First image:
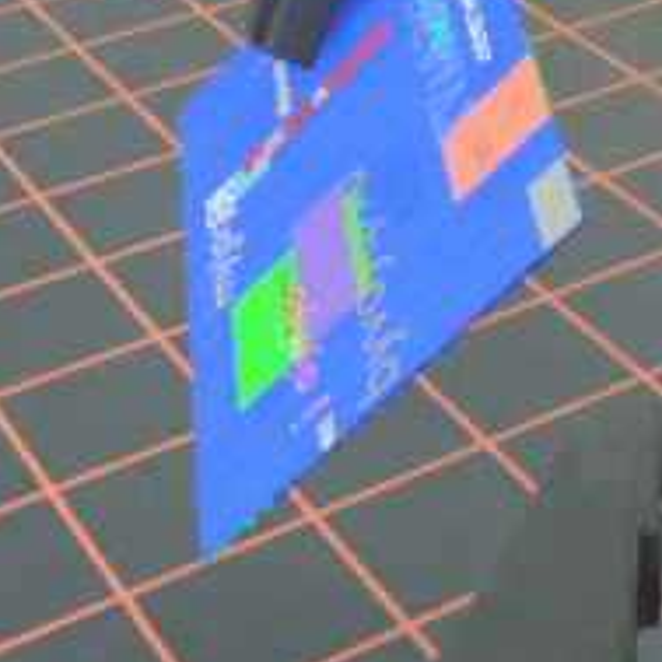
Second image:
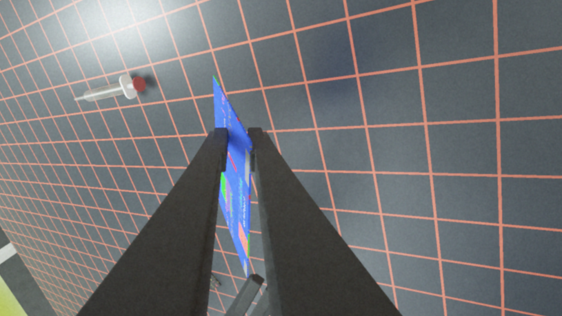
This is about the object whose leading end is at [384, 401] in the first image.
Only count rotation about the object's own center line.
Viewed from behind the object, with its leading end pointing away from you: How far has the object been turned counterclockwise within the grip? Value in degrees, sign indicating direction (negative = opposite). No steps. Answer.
+17
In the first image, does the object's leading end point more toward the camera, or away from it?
Toward
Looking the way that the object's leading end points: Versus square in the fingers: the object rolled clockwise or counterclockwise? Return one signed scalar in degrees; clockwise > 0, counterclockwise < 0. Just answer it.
-17
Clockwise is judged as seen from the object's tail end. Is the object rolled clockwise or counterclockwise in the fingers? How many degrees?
Counterclockwise, 17 deg
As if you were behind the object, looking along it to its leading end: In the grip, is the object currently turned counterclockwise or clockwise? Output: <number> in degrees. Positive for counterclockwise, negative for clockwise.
+17
